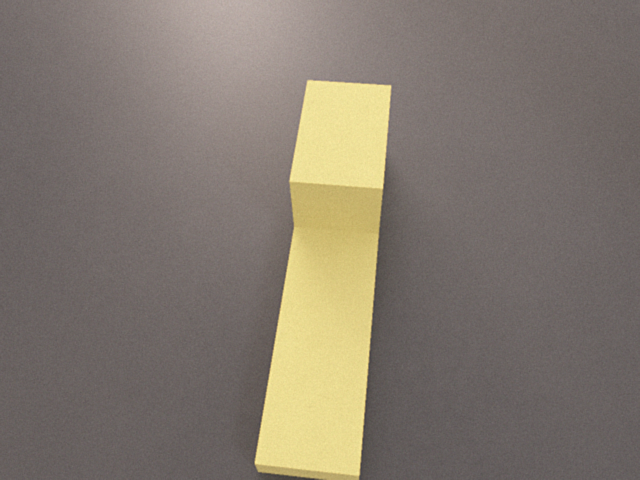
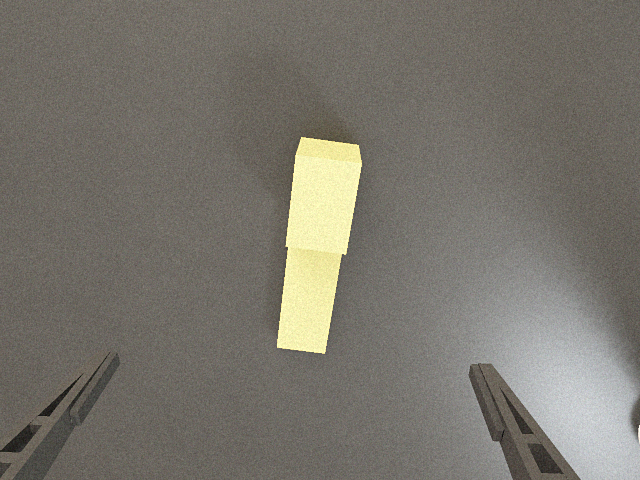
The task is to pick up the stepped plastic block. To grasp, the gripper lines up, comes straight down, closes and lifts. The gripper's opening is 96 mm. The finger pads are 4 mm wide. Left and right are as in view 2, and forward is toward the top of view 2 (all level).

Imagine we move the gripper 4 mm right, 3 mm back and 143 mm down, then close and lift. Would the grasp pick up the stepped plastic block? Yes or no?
Yes

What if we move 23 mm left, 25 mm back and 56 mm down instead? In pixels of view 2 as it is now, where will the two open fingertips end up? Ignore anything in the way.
(133, 315) and (369, 323)

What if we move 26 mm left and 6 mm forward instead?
(22, 338) and (374, 350)

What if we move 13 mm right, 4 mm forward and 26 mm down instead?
(192, 297) and (492, 306)

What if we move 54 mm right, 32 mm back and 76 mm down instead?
(323, 307) and (538, 313)
